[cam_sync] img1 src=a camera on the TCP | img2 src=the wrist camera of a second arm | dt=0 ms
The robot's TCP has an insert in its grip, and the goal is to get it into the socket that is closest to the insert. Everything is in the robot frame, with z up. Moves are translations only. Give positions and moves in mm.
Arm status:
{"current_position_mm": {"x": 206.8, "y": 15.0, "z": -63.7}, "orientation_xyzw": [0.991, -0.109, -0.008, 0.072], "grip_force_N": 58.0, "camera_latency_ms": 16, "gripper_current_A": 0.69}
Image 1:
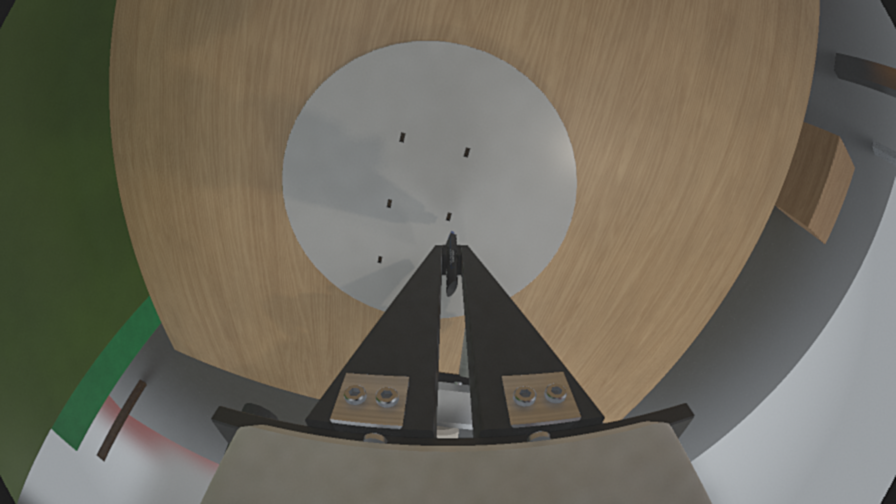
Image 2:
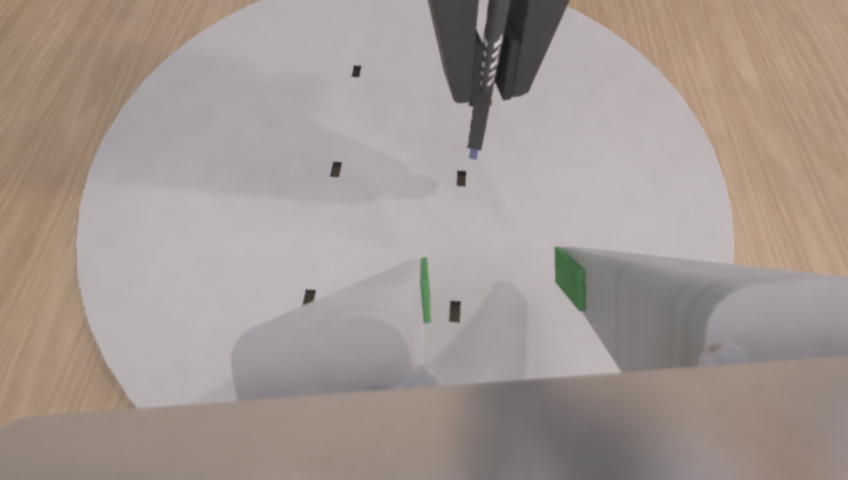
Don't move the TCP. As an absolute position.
{"x": 206.8, "y": 15.0, "z": -63.7}
